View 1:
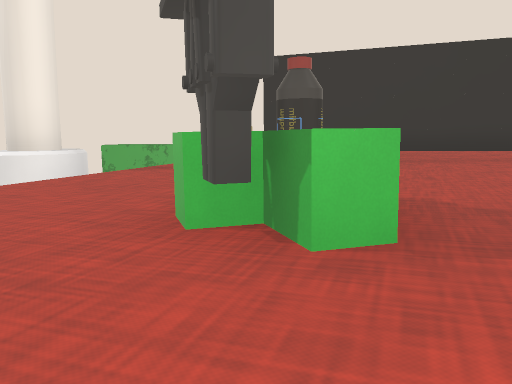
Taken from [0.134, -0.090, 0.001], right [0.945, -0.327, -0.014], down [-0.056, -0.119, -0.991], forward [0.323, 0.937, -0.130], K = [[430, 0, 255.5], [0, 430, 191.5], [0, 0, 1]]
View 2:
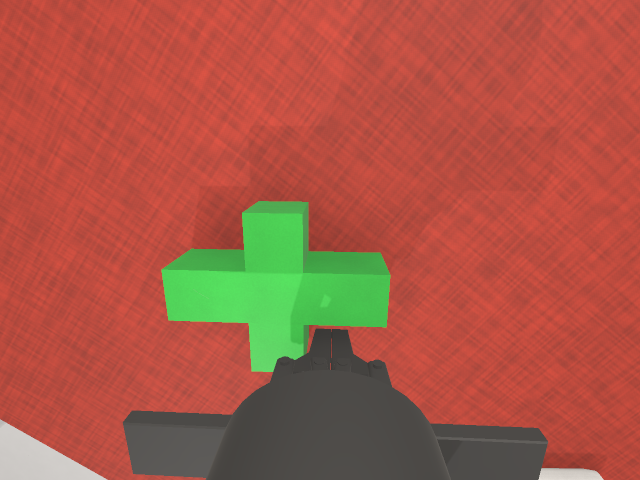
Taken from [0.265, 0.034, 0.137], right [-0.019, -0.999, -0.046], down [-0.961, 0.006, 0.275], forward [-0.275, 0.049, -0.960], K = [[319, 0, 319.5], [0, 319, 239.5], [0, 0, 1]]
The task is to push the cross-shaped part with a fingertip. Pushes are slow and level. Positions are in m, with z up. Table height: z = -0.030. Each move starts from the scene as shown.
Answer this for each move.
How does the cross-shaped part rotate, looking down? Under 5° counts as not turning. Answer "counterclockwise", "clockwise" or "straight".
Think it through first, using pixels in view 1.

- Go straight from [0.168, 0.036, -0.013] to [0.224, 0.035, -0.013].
Center of mass: [284, 173]
Path: [225, 180] to [385, 173]
Looking along the push, its line passes 0.027 m right of the center of mass.
Pushing on the right turns it counterclockwise.
Answer: counterclockwise

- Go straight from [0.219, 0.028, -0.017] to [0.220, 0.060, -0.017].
Center of mass: [284, 173]
Path: [385, 186] to [337, 177]
Looking along the push, its line passes 0.022 m right of the center of mass.
Pushing on the right turns it counterclockwise.
Answer: counterclockwise

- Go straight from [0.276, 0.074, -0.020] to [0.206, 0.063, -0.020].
Center of mass: [284, 173]
Path: [426, 177] to [301, 188]
The line of the push goes through the center of mass.
That leaves almost no lever to turn it.
Answer: straight

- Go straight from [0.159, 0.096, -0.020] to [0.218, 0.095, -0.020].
Center of mass: [284, 173]
Path: [169, 184] to [295, 178]
Looking along the push, its line passes 0.033 m left of the center of mass.
Pushing on the left turns it clockwise.
Answer: clockwise

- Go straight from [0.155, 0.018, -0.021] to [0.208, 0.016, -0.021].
Center of mass: [284, 173]
Path: [197, 220] to [376, 207]
Looking along the push, its line passes 0.046 m right of the center of mass.
Pushing on the right turns it counterclockwise.
Answer: counterclockwise
